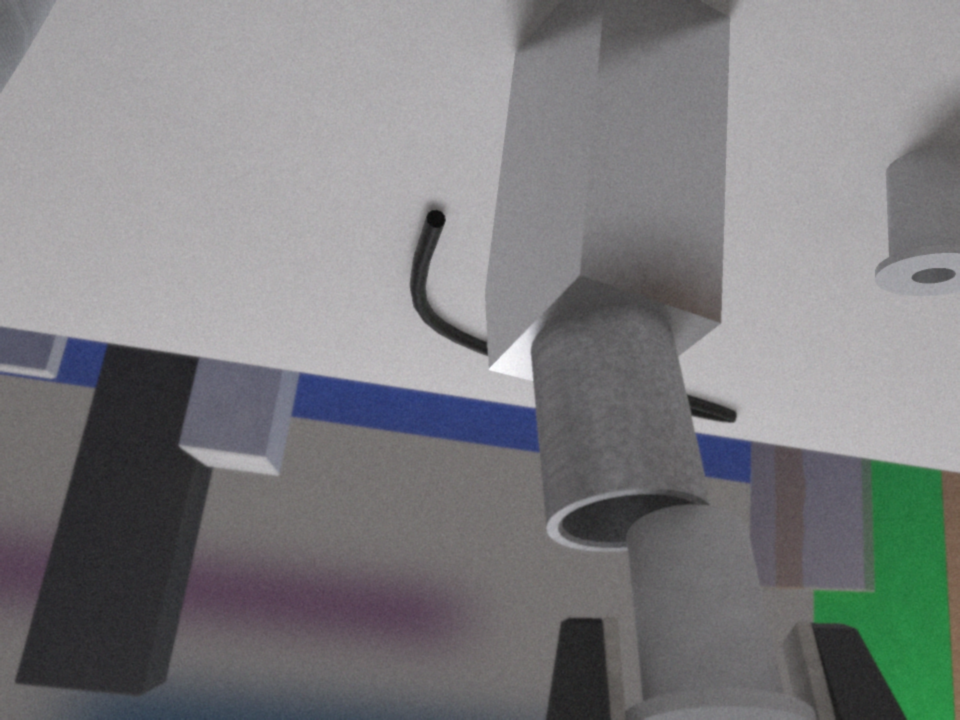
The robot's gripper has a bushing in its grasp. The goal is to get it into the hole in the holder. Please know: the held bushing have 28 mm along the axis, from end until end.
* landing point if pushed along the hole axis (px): (684, 525)
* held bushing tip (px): (686, 535)
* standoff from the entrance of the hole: 1.6 mm

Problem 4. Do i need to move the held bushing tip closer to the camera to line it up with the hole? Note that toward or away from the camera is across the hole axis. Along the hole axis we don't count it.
yes

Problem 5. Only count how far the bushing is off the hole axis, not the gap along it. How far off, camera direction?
4.0 mm too far from the camera.

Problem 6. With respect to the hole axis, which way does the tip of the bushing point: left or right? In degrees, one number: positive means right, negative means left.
+2

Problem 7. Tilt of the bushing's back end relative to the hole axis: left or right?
left
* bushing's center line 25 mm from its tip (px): (713, 711)
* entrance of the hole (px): (628, 523)
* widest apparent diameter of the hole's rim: 134 px
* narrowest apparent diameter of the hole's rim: 48 px
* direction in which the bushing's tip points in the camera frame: [0.03, -0.75, 0.66]

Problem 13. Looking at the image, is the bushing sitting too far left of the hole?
No

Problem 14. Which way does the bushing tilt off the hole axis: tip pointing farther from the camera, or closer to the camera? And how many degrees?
farther, 9°

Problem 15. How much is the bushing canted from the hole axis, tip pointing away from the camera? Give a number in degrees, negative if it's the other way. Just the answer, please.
+9
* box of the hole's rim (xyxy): [562, 495, 695, 546]
